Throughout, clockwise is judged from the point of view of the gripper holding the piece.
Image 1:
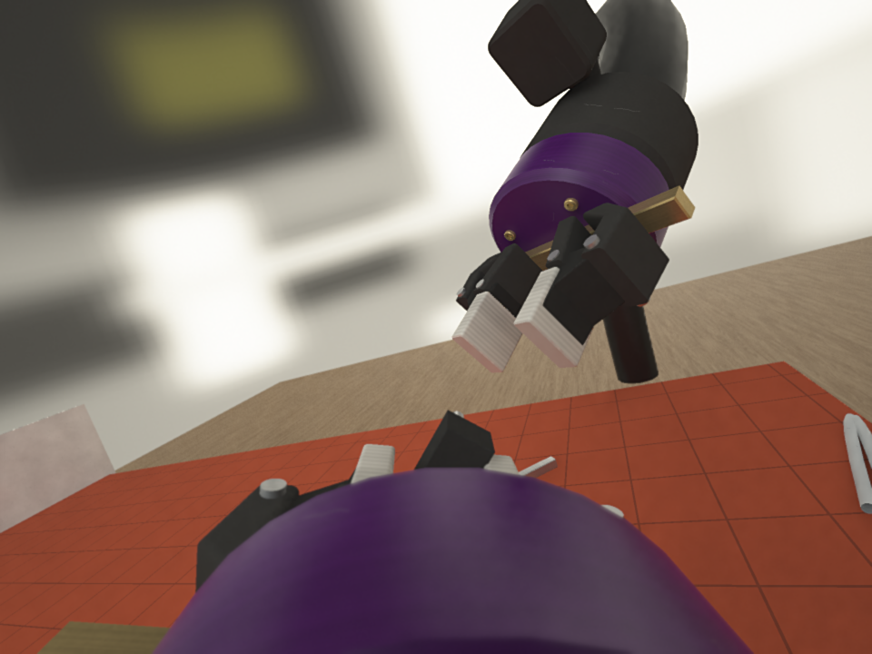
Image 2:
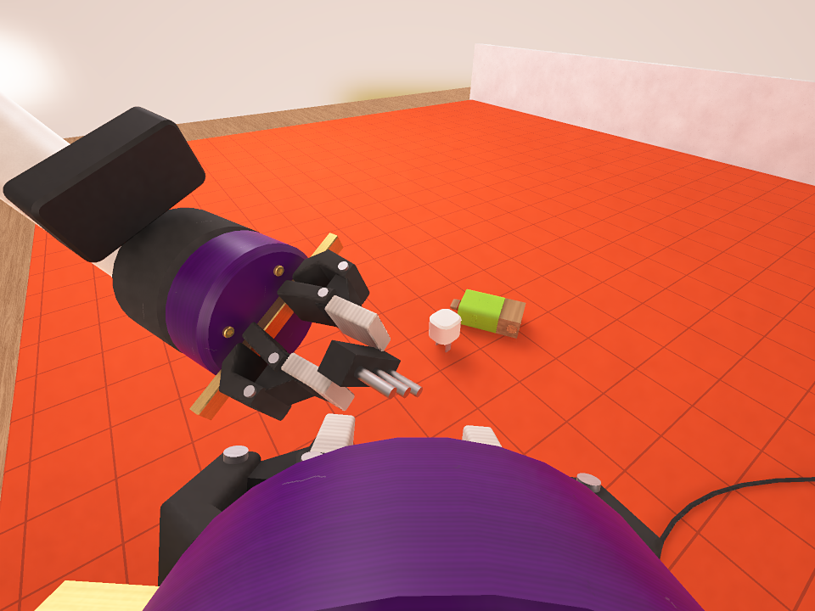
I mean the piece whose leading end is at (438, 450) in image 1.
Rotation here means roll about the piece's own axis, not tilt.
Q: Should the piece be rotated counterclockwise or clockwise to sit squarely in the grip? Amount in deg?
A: 22.4° counterclockwise
